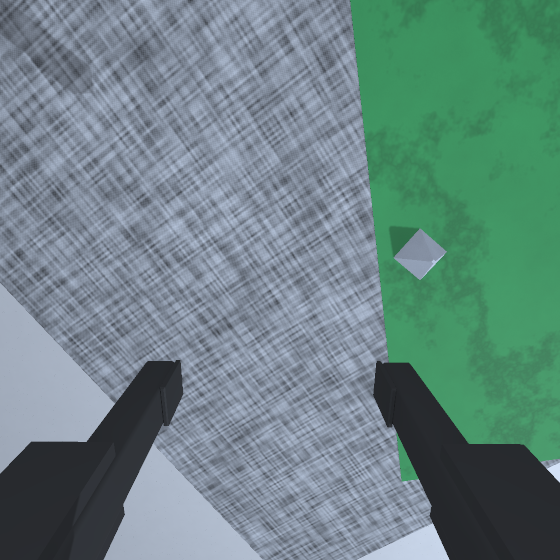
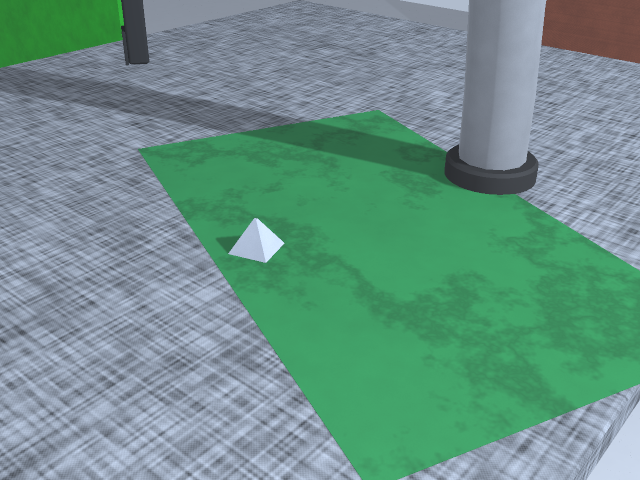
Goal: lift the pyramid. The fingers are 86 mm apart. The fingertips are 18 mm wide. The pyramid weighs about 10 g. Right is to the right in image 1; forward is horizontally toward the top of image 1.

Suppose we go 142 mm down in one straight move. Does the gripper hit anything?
No.
